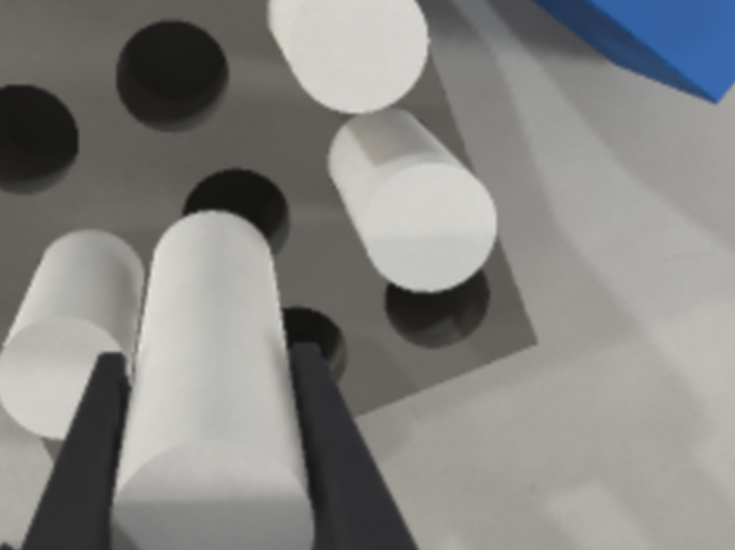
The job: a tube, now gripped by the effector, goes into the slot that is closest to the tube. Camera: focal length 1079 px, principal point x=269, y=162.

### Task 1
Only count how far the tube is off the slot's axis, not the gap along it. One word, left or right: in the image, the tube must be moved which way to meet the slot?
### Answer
right
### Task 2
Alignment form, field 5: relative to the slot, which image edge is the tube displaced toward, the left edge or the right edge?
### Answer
Left edge
